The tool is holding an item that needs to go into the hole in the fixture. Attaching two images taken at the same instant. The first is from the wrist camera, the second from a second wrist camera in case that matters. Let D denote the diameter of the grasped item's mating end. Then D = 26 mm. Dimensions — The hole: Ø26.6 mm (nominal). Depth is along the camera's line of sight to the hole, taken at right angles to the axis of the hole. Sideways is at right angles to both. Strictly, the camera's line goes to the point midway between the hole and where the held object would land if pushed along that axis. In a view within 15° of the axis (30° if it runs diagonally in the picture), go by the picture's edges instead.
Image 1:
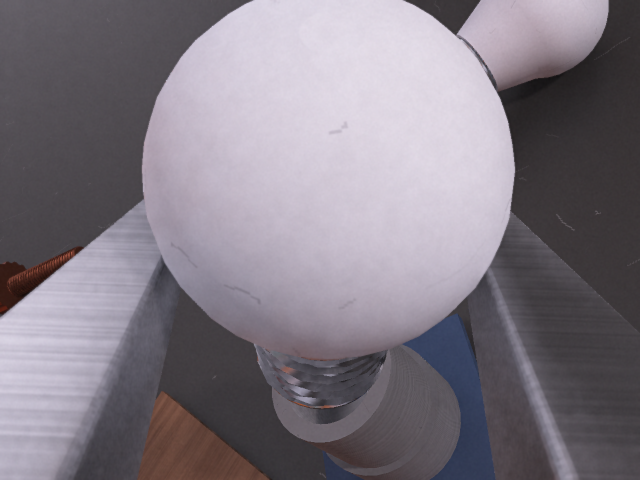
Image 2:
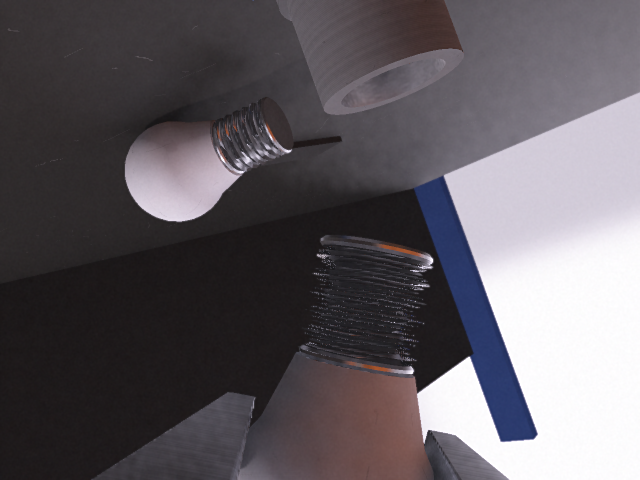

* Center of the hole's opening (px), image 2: (393, 84)
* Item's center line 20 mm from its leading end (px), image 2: (360, 336)
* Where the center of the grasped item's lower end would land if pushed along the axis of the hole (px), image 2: (322, 94)
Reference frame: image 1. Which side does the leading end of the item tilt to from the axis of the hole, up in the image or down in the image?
Down
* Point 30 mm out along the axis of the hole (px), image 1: (264, 328)
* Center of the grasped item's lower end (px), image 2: (376, 246)
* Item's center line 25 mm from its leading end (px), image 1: (323, 288)
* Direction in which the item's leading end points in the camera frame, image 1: [-0.01, 0.54, 0.84]
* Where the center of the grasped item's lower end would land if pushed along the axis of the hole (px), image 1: (396, 404)
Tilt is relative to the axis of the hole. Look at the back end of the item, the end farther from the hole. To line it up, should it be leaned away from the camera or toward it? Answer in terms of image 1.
Away
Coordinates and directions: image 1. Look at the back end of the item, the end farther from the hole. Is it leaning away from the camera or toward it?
Toward it
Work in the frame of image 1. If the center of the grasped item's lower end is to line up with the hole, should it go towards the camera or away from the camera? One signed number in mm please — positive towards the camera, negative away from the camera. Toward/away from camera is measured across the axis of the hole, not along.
-21.5
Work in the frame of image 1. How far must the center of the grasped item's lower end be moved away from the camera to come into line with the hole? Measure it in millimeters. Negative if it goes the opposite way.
21.5
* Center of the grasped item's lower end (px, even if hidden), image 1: (321, 348)
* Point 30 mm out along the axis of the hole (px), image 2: (435, 200)
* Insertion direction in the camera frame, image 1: [0.50, 0.49, 0.71]
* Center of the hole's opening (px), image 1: (328, 373)
